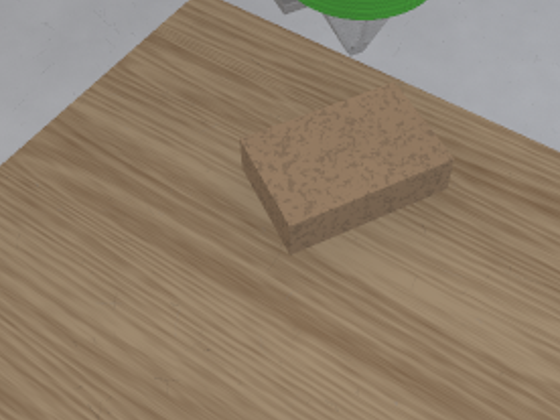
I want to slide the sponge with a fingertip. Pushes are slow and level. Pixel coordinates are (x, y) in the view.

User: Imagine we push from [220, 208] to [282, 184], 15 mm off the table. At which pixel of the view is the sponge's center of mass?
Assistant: [345, 164]

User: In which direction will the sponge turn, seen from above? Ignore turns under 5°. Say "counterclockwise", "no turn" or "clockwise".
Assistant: no turn
